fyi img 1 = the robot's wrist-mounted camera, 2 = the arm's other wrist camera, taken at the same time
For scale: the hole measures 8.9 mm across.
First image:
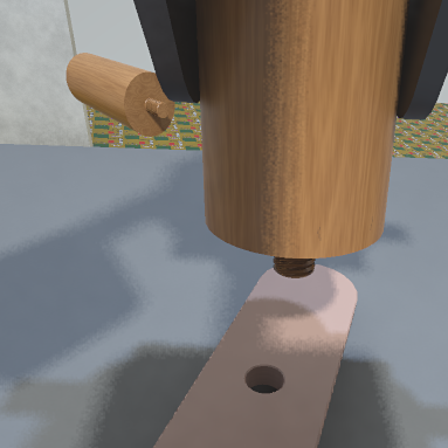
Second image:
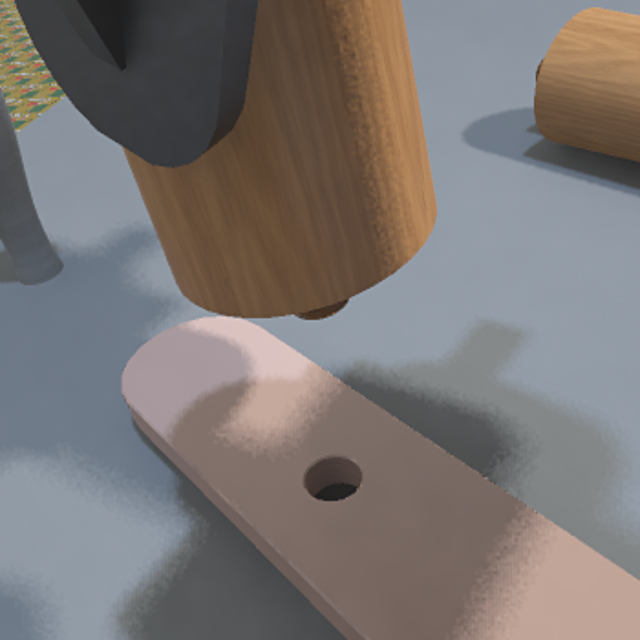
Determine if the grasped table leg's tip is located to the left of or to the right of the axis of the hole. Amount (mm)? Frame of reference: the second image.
3 mm right
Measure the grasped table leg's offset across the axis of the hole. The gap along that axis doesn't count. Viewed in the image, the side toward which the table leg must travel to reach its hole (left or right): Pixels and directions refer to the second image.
Left
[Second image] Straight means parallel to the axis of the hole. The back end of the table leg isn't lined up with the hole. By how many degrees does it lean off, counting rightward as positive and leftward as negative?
-5°
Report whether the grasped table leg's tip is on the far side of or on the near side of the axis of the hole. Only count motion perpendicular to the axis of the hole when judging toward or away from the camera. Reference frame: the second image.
Far side
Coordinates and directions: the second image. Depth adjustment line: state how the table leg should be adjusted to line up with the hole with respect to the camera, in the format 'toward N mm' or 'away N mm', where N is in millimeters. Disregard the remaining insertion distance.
toward 2 mm
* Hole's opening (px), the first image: (265, 378)
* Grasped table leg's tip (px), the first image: (294, 268)
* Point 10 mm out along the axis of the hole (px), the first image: (267, 345)
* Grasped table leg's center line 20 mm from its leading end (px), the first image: (298, 159)
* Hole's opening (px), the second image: (333, 477)
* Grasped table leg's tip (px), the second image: (320, 301)
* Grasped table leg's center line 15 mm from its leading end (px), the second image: (289, 193)
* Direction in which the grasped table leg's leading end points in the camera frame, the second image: [0.25, 0.67, 0.70]
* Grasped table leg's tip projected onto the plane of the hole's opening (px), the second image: (348, 462)
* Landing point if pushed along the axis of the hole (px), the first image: (281, 380)
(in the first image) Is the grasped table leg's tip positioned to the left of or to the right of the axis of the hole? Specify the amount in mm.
4 mm right
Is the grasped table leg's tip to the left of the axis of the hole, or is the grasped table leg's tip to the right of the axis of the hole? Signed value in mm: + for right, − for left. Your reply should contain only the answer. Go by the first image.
+4
